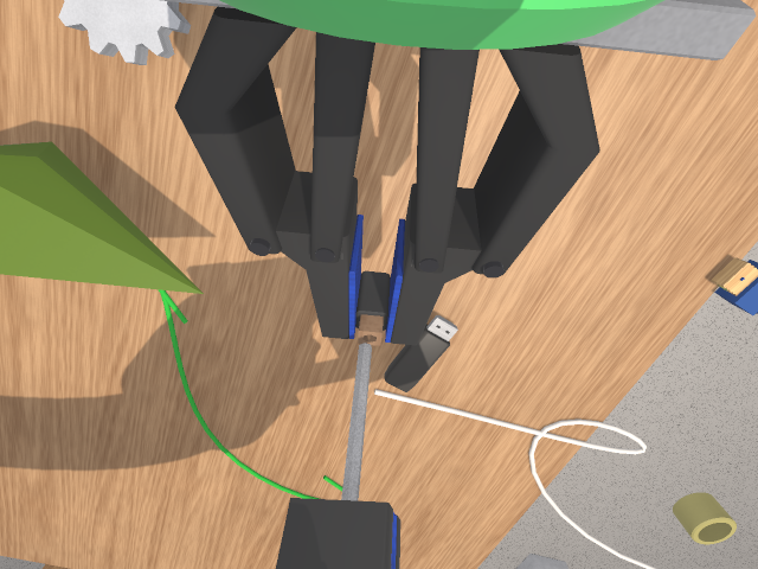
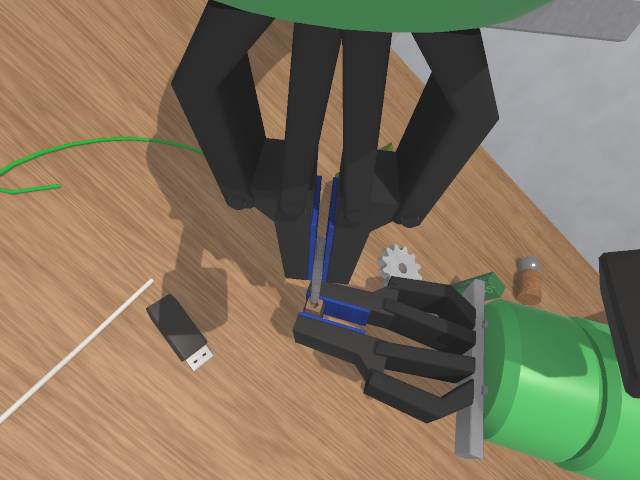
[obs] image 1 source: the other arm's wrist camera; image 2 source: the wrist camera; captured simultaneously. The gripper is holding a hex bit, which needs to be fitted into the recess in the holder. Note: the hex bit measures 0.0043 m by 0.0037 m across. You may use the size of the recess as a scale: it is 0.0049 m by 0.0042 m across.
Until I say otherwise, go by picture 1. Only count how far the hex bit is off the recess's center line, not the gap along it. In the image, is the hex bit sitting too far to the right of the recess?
No

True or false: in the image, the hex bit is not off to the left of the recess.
False

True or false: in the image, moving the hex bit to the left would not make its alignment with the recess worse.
False
